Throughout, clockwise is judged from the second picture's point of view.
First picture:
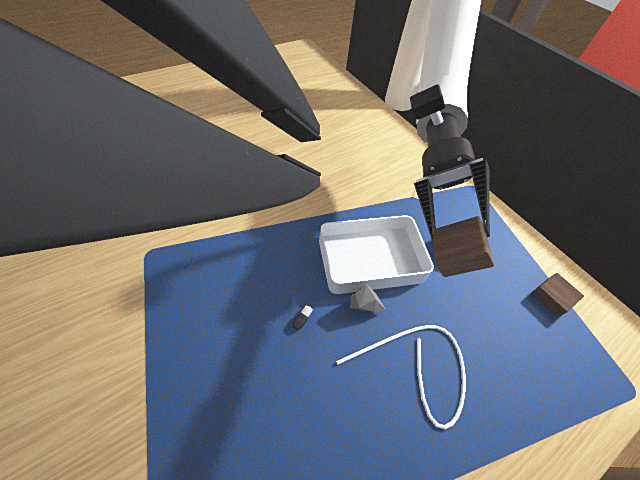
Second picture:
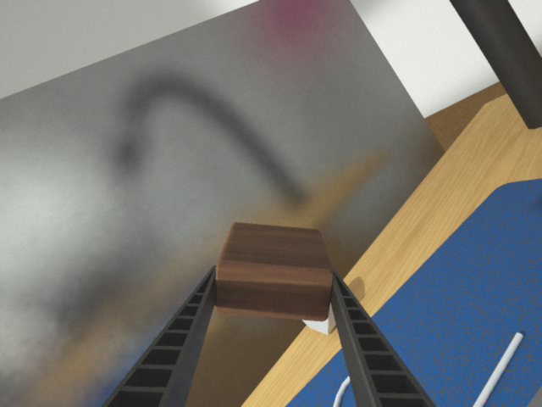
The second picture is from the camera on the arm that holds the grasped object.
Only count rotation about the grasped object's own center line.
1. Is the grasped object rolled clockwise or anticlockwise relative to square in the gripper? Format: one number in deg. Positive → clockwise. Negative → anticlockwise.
4.0
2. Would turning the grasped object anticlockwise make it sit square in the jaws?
yes
